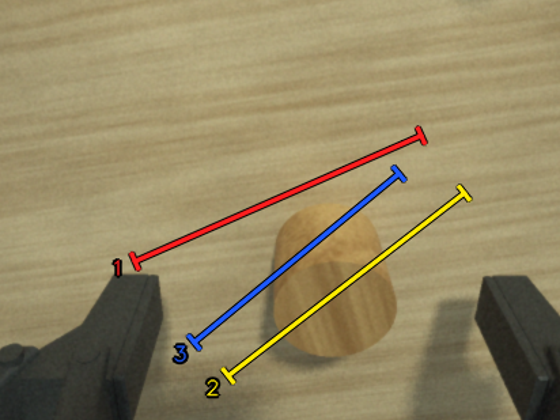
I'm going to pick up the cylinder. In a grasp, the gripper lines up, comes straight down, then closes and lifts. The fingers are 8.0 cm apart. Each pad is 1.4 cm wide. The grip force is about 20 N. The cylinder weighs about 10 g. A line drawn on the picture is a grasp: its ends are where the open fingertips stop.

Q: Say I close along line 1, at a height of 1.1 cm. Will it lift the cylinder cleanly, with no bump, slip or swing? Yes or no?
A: No
